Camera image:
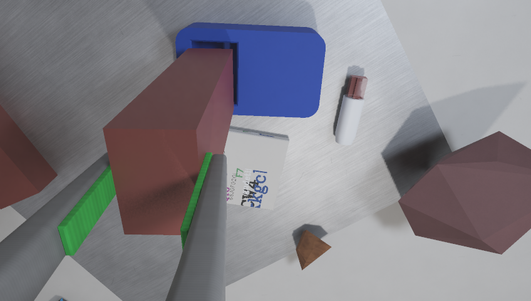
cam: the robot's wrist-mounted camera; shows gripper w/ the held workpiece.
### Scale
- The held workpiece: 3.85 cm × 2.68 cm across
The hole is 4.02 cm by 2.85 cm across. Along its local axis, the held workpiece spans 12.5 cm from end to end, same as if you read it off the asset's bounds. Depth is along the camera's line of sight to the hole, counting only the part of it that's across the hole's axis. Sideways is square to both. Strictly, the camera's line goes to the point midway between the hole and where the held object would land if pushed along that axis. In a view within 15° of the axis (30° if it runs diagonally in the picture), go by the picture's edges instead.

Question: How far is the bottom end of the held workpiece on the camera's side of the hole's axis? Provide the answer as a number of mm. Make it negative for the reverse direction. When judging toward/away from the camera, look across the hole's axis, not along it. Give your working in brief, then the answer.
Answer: Tip at x=212, y=79, hole at x=214, y=74
Gap along the axis ≈ 7.3 mm
Pushed straight in, it lands at x=213, y=76
Its miss has a component of 2.8 px away from the camera
Scale that way ≈ 1.49 px/mm
Offset = 2.8 / 1.49 = 1.9 mm
Final answer: -1.9
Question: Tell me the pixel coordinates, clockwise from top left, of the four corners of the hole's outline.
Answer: x=191, y=41, x=237, y=43, x=236, y=104, x=194, y=103
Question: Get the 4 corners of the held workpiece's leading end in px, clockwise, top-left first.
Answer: x=188, y=48, x=232, y=48, x=233, y=109, x=193, y=108
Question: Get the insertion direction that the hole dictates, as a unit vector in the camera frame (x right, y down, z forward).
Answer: [0.00, -0.44, 0.90]
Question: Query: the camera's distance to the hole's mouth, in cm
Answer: 23.5 cm
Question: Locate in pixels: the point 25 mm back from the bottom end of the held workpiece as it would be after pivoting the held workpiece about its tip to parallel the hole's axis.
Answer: x=206, y=91
